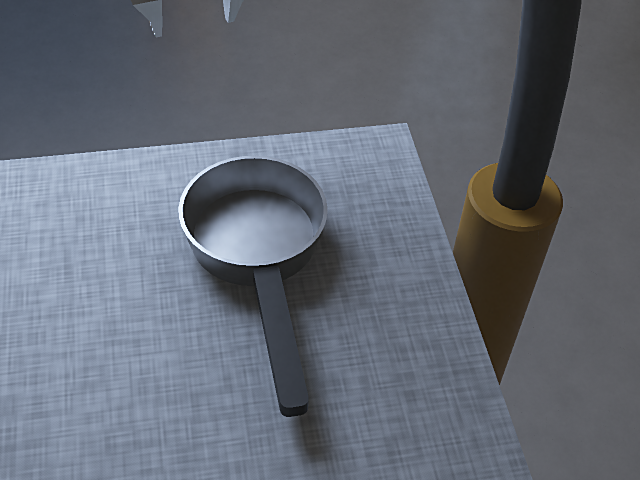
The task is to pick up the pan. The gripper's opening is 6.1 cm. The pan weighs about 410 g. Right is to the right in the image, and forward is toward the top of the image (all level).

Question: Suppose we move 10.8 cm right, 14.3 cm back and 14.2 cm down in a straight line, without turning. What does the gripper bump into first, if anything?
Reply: The pan
